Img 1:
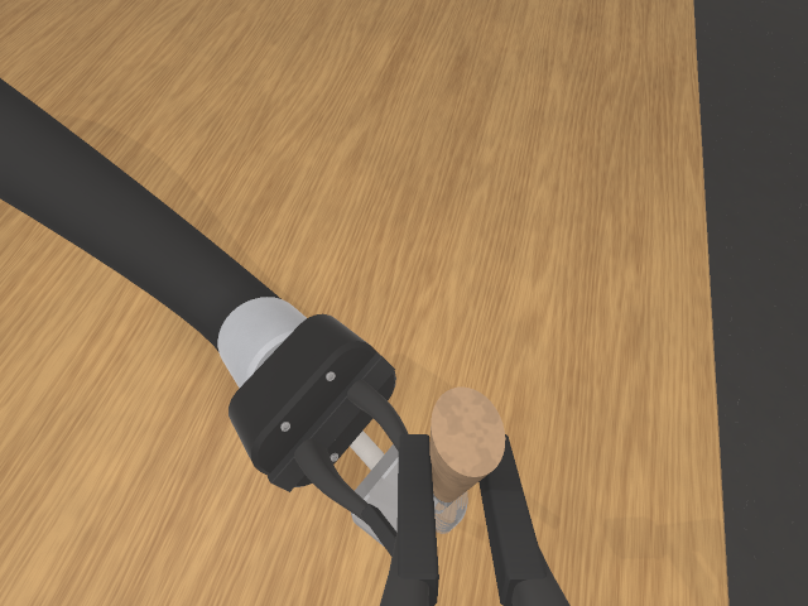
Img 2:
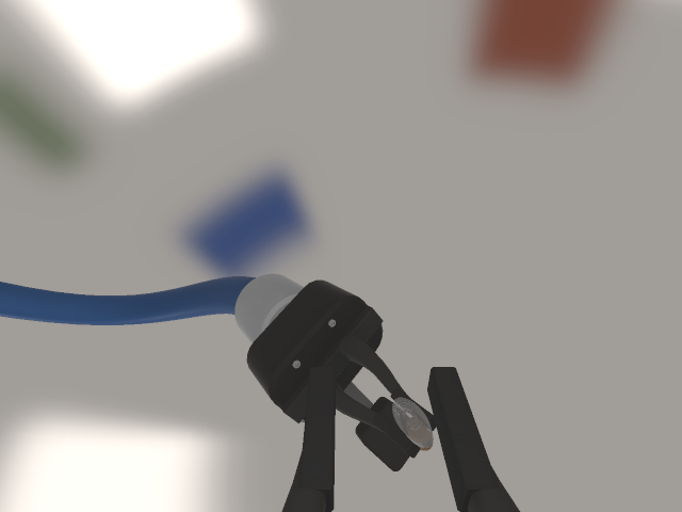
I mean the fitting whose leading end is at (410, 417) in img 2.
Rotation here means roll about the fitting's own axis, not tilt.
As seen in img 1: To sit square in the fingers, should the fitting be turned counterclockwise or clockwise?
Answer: Clockwise
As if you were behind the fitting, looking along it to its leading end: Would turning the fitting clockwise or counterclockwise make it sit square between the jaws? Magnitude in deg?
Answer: 11° clockwise
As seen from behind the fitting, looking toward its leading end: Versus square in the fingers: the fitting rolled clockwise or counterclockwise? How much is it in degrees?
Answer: 11° counterclockwise
